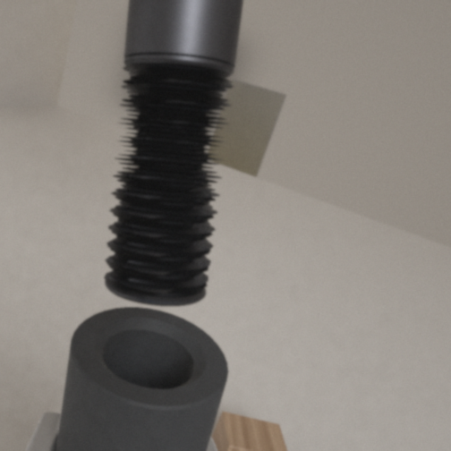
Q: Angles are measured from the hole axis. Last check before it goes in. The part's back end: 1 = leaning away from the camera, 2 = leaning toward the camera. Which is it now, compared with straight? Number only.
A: 1

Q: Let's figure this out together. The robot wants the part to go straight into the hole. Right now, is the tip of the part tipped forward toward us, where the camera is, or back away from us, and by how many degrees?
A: Forward toward us, 12 degrees.

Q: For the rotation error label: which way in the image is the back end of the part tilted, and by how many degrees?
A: Left, 5°

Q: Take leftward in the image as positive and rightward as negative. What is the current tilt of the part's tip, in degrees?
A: -5°

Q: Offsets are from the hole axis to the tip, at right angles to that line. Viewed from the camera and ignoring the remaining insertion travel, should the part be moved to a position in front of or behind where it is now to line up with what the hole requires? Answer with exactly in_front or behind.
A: behind

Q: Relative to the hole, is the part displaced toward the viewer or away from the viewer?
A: Toward the viewer

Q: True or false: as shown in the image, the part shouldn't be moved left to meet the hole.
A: True

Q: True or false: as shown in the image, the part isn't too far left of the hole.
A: False
